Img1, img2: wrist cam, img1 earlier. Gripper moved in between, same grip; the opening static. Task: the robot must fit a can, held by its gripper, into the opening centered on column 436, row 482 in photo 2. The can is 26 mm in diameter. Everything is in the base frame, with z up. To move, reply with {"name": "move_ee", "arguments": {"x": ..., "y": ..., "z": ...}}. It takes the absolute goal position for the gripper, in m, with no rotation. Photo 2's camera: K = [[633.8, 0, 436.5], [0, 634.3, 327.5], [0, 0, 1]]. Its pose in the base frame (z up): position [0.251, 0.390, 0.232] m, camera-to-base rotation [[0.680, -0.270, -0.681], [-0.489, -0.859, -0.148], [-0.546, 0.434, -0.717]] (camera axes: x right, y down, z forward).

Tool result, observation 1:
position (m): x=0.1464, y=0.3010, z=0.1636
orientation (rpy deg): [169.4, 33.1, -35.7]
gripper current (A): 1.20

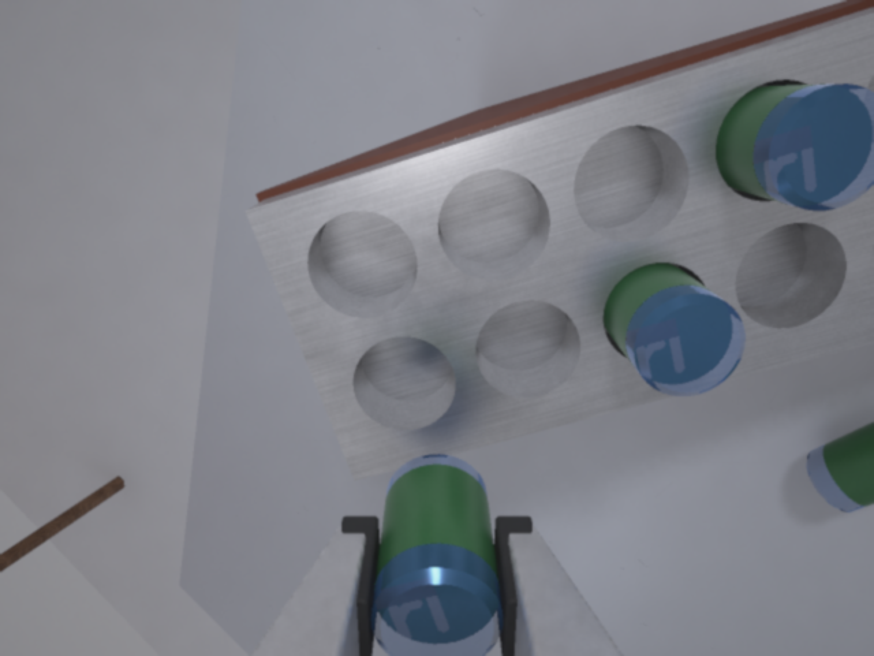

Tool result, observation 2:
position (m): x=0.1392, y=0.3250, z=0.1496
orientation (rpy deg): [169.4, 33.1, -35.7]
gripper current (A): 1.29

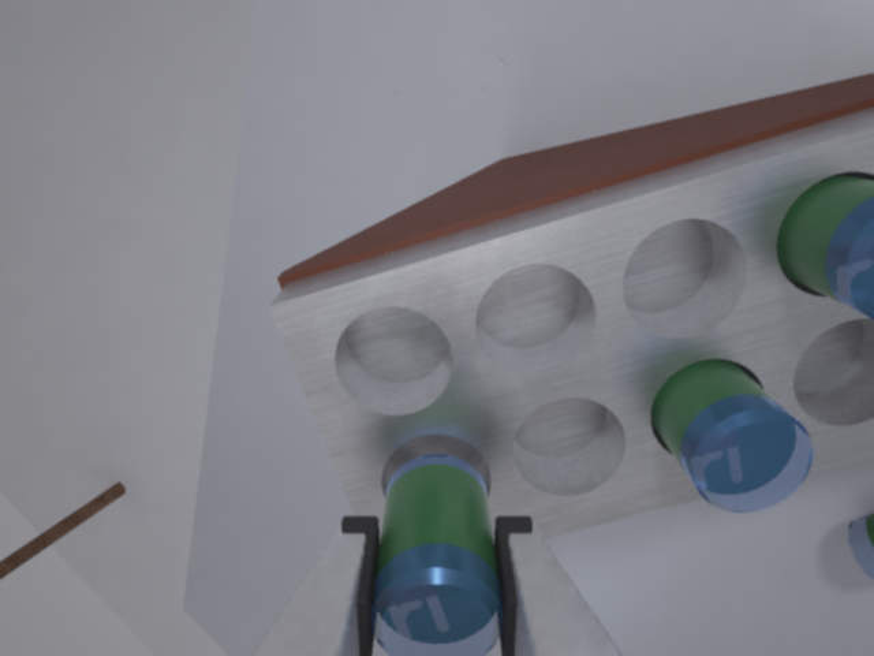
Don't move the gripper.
{"name": "move_ee", "arguments": {"x": 0.1392, "y": 0.3250, "z": 0.1496}}

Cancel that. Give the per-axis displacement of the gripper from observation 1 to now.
x=-0.0072, y=0.0240, z=-0.0140

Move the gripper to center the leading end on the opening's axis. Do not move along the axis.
{"name": "move_ee", "arguments": {"x": 0.1398, "y": 0.3262, "z": 0.1494}}

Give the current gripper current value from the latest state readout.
1.29 A
